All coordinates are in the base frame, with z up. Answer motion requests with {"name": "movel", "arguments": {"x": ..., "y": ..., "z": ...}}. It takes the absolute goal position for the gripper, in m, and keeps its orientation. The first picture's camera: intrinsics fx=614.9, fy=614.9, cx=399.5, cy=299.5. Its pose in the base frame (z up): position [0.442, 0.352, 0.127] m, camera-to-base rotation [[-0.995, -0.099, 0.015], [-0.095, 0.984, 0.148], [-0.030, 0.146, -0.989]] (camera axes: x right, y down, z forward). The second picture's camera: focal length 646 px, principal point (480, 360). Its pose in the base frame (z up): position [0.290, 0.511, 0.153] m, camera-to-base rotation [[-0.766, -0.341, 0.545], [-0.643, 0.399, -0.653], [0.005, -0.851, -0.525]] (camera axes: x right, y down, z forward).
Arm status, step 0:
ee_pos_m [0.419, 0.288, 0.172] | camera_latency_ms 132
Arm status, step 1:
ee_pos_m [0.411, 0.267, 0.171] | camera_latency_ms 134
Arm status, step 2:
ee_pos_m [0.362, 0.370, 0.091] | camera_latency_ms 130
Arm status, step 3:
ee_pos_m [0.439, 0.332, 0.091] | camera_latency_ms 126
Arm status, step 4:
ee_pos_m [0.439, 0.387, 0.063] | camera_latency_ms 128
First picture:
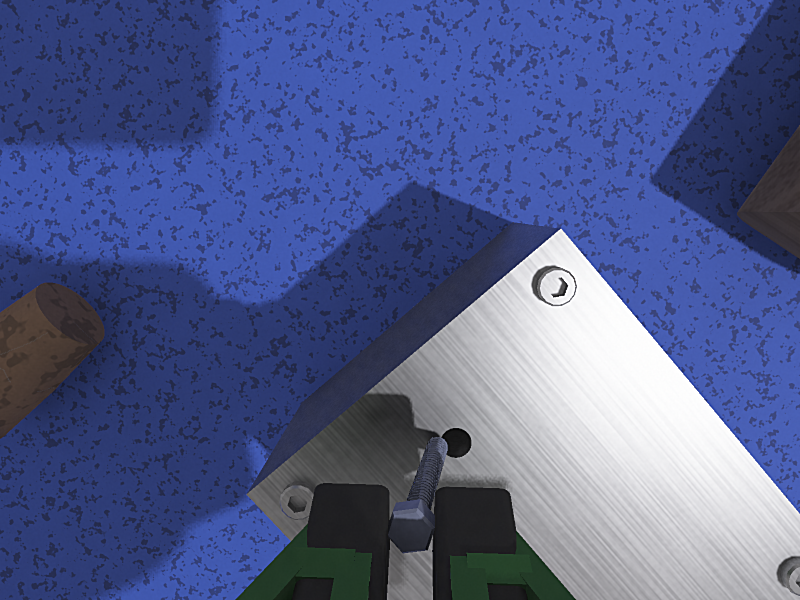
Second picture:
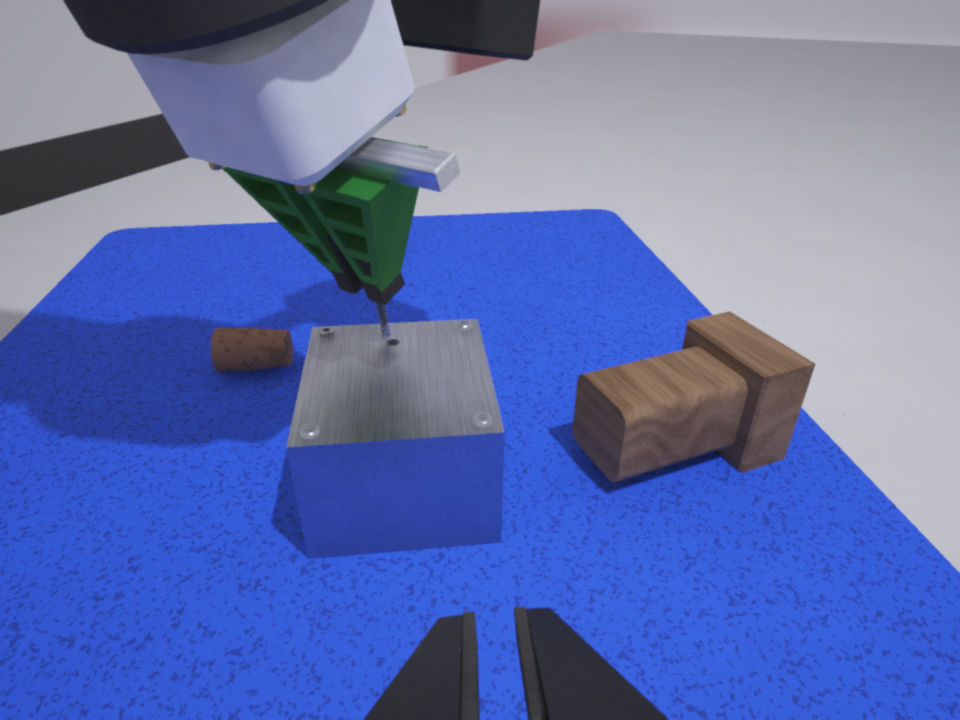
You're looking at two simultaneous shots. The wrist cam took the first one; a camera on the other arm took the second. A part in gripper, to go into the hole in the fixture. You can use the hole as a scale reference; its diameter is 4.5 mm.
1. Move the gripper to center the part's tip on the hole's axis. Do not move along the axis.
{"name": "movel", "arguments": {"x": 0.436, "y": 0.387, "z": 0.063}}
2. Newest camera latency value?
128 ms
